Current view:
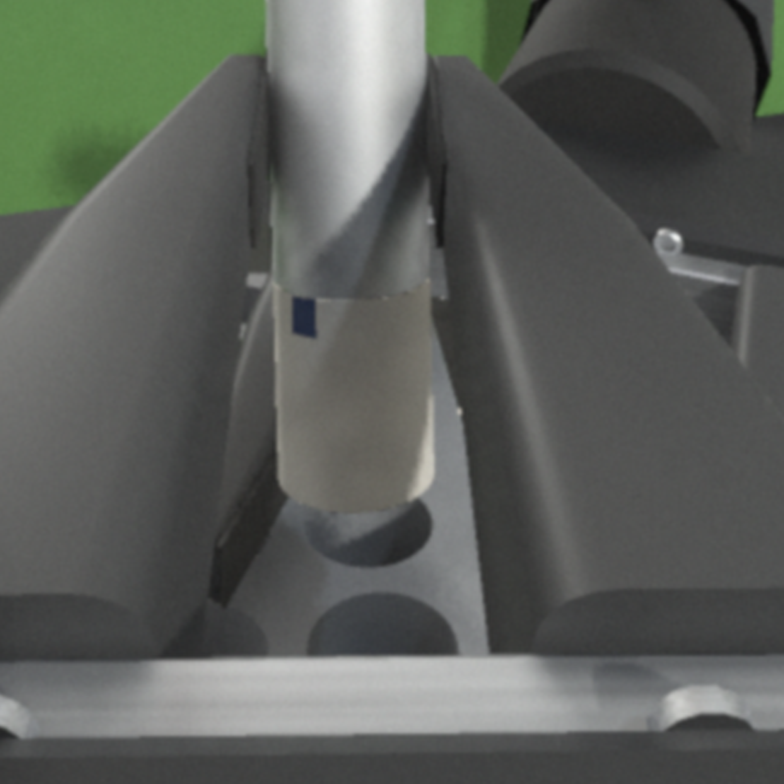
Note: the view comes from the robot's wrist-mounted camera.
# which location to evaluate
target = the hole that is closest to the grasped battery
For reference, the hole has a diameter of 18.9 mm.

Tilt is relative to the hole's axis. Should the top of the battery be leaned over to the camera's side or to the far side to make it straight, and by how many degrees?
To the camera's side, 8.2 degrees.
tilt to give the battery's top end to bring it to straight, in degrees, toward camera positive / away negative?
+8.2°
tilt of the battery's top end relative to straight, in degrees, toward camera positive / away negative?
-8.2°
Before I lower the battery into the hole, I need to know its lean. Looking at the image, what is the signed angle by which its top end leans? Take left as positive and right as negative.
1.7°
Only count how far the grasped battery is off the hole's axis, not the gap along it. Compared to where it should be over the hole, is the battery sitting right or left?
left
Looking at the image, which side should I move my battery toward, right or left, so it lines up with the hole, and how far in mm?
Right, 3 mm
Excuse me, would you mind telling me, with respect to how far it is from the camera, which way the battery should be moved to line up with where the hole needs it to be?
Farther from the camera
